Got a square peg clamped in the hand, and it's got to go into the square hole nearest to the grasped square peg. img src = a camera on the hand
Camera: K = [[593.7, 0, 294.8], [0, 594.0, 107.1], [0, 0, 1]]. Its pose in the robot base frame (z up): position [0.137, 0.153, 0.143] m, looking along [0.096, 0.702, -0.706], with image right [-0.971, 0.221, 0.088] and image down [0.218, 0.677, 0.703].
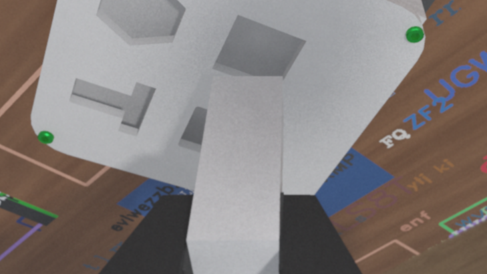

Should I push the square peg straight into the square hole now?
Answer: Not yet. Twist the square peg 25° clockwise, as seen from its rear end. Move the square peg 1 mm right and 3 mm to the near side. Then push it straight in.
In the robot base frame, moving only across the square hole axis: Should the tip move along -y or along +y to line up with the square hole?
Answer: -y
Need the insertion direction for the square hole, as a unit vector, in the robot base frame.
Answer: [-0.08, 0.06, -1.00]
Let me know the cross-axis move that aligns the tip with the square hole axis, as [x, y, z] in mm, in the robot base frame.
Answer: [-2.3, -2.8, 0.0]
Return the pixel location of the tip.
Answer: [249, 102]
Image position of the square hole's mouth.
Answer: [258, 55]
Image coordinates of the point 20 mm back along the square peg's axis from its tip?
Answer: [244, 161]
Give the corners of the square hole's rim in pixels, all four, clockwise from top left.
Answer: [237, 14], [306, 41], [276, 91], [211, 68]
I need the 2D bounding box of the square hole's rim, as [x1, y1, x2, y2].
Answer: [211, 14, 306, 91]
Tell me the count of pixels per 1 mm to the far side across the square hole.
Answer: 3.0
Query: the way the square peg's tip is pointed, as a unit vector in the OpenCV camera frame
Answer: [0.00, -0.68, 0.74]
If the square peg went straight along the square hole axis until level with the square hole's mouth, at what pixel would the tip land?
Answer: [252, 64]
